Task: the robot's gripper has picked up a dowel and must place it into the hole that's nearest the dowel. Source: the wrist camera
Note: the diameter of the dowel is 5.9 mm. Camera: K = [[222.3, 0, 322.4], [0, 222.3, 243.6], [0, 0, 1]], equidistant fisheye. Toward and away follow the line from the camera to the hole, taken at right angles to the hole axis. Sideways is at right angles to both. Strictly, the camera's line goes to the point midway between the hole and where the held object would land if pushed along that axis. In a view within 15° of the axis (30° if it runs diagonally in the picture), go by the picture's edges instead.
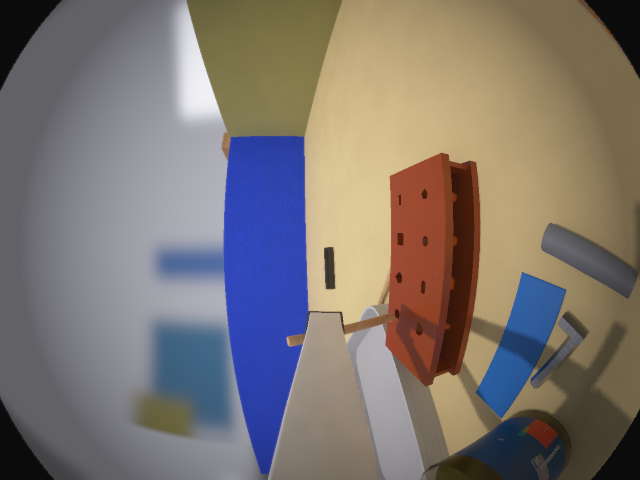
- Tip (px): (392, 316)
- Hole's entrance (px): (396, 313)
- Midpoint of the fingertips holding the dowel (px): (324, 326)
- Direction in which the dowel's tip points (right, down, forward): [0.92, -0.06, 0.39]
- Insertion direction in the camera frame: [0.98, -0.02, 0.19]
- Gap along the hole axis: 5 mm
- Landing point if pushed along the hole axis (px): (398, 315)
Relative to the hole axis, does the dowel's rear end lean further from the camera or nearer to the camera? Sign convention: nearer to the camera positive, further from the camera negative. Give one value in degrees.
10
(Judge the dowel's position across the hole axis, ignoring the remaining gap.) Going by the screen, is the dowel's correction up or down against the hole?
The correction is up on the screen.
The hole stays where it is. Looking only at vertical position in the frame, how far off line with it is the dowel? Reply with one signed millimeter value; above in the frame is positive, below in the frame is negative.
-1 mm
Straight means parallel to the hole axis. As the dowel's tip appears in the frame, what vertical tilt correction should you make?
Tip tilted down
